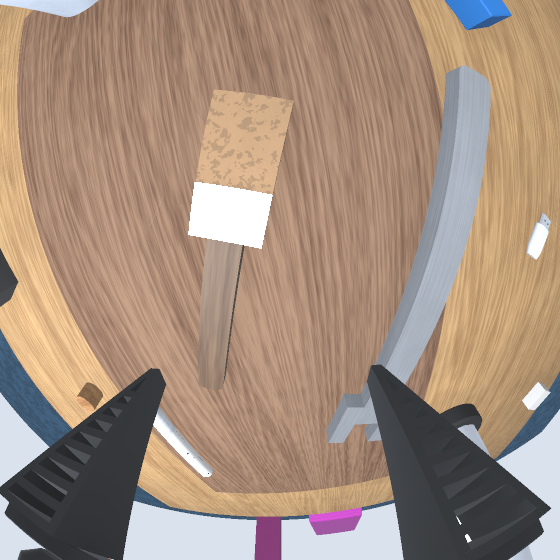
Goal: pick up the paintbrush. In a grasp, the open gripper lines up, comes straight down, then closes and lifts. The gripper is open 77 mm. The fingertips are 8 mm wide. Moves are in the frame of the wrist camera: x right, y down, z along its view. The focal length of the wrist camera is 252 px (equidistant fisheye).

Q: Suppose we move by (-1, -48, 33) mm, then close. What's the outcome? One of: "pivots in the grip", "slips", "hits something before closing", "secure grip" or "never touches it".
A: never touches it

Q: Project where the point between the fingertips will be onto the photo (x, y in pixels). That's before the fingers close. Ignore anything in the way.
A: (263, 254)
